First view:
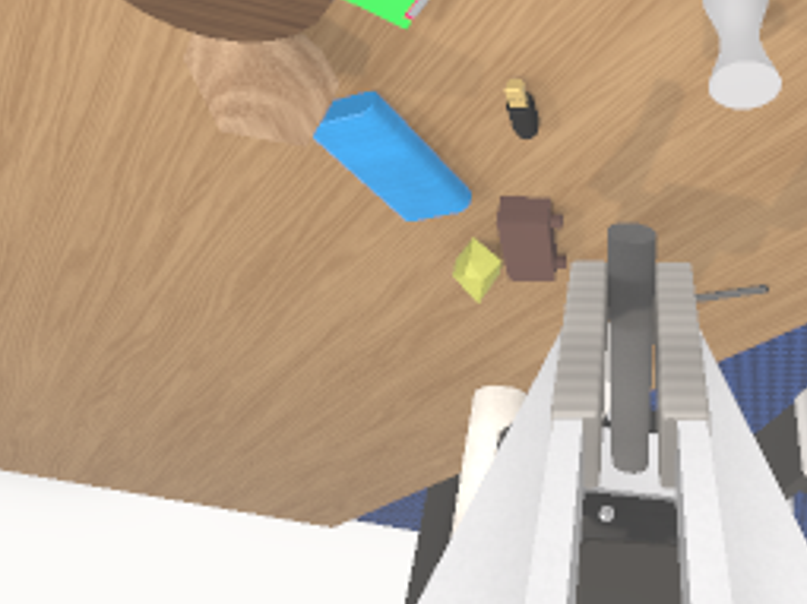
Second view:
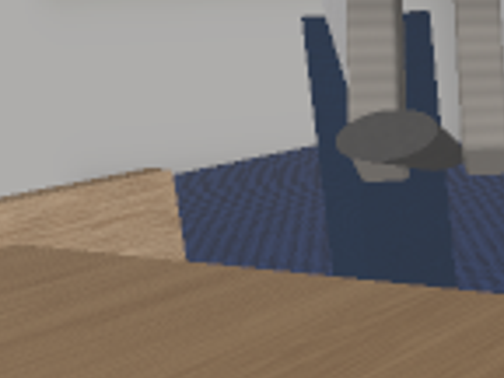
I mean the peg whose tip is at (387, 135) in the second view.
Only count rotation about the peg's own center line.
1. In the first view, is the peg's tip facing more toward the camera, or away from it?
away

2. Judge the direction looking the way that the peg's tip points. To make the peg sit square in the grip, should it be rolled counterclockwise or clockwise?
counterclockwise

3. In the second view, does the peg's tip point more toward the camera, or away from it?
toward

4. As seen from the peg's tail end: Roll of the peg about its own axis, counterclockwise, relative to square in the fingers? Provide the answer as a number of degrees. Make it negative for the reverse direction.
-8
